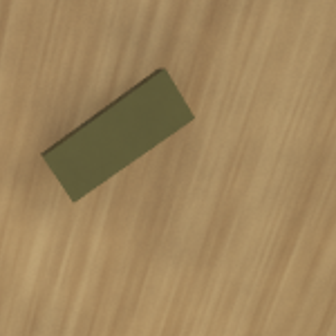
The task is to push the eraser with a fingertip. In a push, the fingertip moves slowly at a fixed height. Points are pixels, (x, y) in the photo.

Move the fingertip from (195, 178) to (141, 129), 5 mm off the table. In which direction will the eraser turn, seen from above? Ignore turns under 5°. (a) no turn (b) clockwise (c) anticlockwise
c
